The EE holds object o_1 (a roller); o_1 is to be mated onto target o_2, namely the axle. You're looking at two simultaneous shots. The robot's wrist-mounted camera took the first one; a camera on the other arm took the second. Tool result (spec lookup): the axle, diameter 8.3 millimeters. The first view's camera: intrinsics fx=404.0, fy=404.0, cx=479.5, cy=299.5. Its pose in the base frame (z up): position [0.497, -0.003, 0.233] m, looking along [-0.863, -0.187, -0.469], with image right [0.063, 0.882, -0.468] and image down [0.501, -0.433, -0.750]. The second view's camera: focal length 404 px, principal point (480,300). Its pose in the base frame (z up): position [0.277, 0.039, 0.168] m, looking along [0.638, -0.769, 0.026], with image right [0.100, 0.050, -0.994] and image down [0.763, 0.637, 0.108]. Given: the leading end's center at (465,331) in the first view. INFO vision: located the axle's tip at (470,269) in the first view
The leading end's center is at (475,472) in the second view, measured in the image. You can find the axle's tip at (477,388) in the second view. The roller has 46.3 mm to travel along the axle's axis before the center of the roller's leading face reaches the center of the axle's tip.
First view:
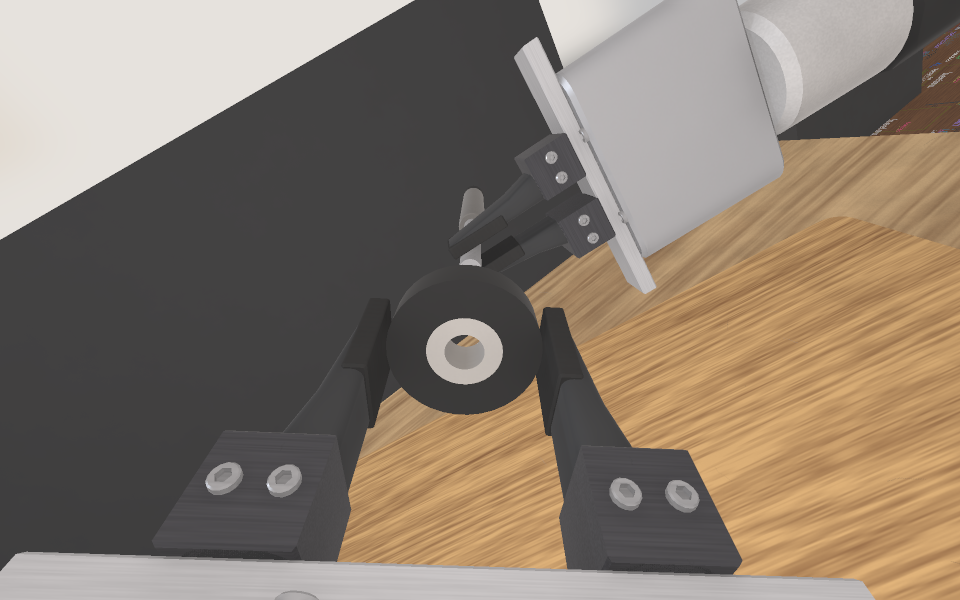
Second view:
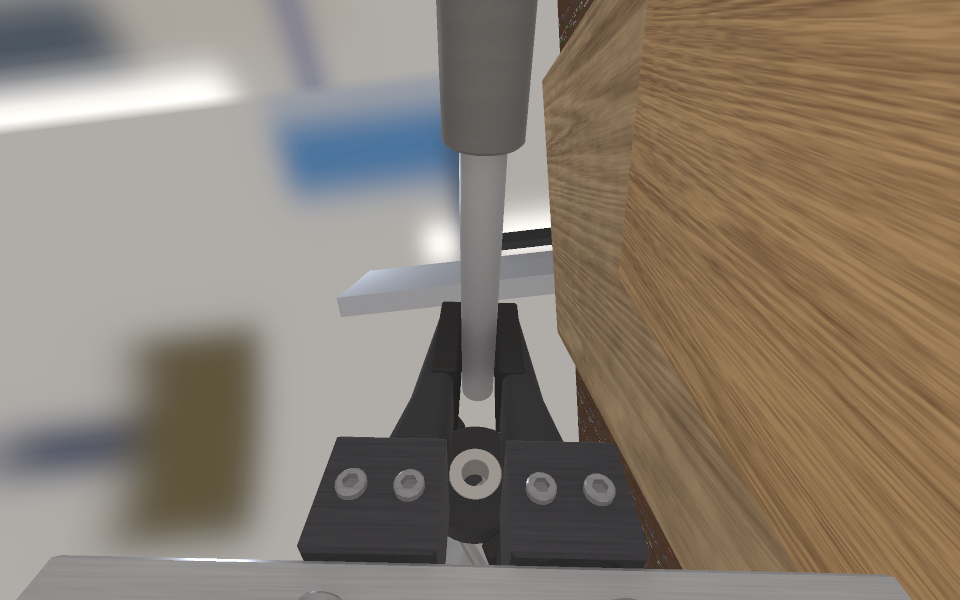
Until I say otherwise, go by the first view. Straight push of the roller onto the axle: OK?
Yes. It's lined up and straight, so guide it straight on.

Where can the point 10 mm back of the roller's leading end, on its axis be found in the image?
(464,351)

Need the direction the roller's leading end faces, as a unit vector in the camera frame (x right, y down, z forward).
[-0.01, -0.41, 0.91]

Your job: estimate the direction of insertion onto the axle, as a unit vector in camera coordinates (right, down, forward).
[-0.01, -0.41, 0.91]

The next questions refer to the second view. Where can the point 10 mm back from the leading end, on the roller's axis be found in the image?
(474,486)

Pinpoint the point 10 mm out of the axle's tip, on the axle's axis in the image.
(477,410)

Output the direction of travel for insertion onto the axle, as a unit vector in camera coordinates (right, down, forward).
[0.02, -0.77, -0.64]

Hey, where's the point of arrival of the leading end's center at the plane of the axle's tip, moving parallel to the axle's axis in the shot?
(477,386)

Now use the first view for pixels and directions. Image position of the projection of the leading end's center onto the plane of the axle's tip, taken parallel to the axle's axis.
(468,270)

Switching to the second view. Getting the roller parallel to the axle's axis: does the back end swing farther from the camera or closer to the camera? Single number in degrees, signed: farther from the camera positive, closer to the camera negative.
0
